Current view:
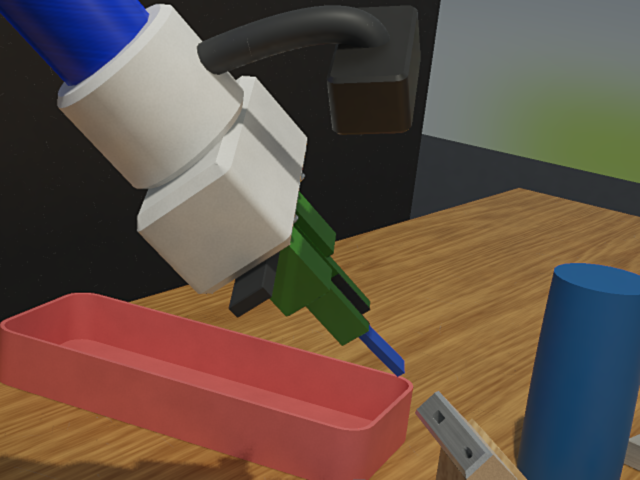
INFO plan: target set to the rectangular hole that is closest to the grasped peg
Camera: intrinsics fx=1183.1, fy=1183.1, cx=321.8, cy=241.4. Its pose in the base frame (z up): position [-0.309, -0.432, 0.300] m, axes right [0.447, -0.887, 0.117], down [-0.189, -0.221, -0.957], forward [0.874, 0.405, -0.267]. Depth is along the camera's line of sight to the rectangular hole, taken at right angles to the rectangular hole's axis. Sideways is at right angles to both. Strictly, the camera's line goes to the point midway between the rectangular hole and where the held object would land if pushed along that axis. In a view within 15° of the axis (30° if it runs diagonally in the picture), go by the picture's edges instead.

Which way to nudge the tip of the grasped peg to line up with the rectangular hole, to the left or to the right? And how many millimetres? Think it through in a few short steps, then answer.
Tip at (401, 368), rectangular hole at (438, 417)
Gap along the axis ≈ 32.4 mm
Pushed straight in, it lands at (444, 413)
Its miss has a component of 6.3 px to the right
Scale that way ≈ 2.2 px/mm
Offset = 6.3 / 2.2 = 2.9 mm
So: left, 2.9 mm
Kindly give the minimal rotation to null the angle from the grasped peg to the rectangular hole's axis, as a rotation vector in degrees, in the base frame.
[0, 2, -2]
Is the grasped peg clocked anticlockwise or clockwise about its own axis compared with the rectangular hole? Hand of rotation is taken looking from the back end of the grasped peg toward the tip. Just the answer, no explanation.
clockwise
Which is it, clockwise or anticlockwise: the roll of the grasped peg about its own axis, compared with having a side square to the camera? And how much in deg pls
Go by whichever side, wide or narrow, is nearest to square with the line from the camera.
clockwise, 26°
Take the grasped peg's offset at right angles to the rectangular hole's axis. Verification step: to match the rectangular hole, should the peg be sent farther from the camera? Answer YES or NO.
YES
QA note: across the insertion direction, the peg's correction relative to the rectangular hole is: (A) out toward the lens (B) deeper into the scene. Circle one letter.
B
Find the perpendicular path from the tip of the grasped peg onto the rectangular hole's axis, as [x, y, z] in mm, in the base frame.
[-0.4, 2.3, -2.2]
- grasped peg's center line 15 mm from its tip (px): (380, 348)
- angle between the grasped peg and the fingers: 3°
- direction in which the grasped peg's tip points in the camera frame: [0.63, 0.65, 0.42]
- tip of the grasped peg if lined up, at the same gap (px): (395, 372)
